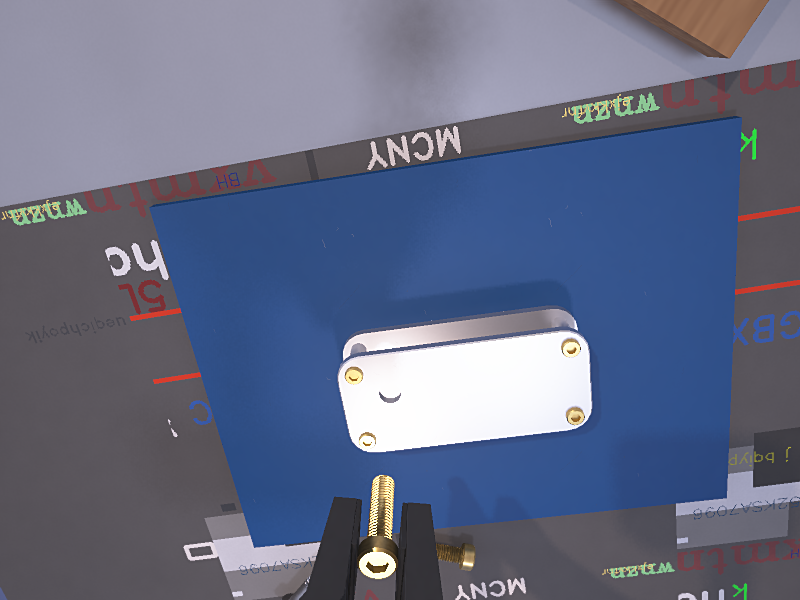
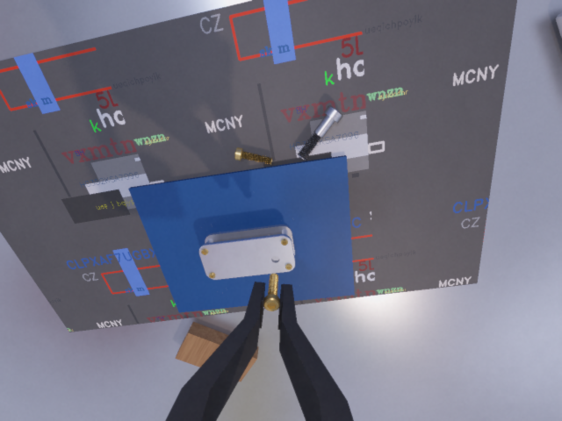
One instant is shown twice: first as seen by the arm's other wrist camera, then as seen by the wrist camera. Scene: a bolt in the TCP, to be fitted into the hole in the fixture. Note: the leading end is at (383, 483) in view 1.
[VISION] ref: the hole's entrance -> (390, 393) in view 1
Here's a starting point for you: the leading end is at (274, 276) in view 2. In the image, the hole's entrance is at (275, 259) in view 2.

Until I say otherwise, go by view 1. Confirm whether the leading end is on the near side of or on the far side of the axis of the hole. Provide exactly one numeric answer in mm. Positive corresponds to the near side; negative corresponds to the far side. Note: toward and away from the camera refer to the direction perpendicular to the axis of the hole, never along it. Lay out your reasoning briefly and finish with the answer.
View 1: leading end at (383, 483), hole at (390, 393)
View 2: leading end at (274, 276), hole at (275, 259)
Let g be the gap along the axis, d the offset away from view 1's camera, and s the offset to the right in view 1
s ≈ 0.1 mm
In view 1 it looks 23.1 mm out along the axis: 0.51 g + 0.86 d = 23.1
In view 2 it looks 11.2 mm out along the axis: 0.57 g - 0.82 d = 11.2
Solving: g = 31.5 mm, d = 8.2 mm
=> -8.2

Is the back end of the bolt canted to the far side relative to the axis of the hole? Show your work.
Leading end at (383, 483)
20 mm back along its center line: (379, 541)
If it were straight, that would be at (379, 538)
The difference has a component of 3.0 px to the far side
At about 3.37 px/mm, that's 3.0 / 3.37 = 0.9 mm
Its back end leans asin(0.9 / 20) = 3° that way, so its leading end points to the near side
=> Yes
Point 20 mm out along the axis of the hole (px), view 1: (387, 431)
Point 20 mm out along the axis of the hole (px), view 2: (274, 275)
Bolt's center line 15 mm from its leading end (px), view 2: (272, 291)
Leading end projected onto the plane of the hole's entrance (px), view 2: (276, 250)
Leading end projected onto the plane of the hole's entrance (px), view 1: (388, 417)
